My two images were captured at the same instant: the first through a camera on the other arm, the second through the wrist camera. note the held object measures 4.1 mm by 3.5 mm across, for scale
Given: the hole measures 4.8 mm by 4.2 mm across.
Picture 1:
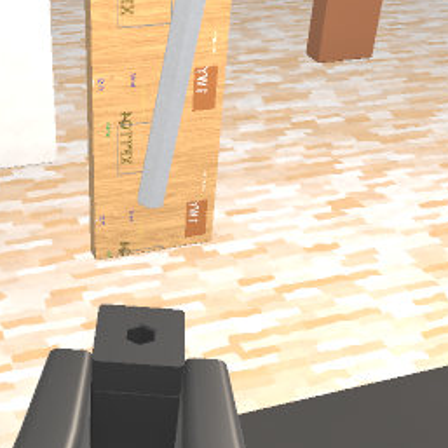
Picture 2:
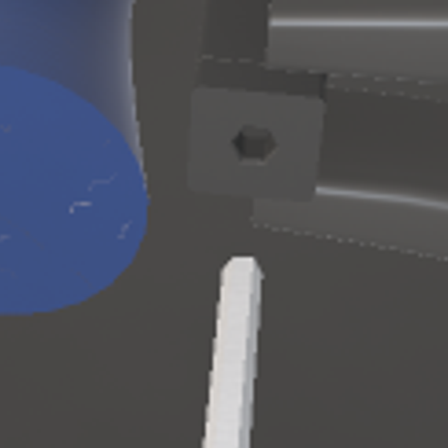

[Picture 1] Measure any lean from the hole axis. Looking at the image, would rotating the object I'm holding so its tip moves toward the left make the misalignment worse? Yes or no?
Yes
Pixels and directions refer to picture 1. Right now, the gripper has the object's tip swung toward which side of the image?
Left
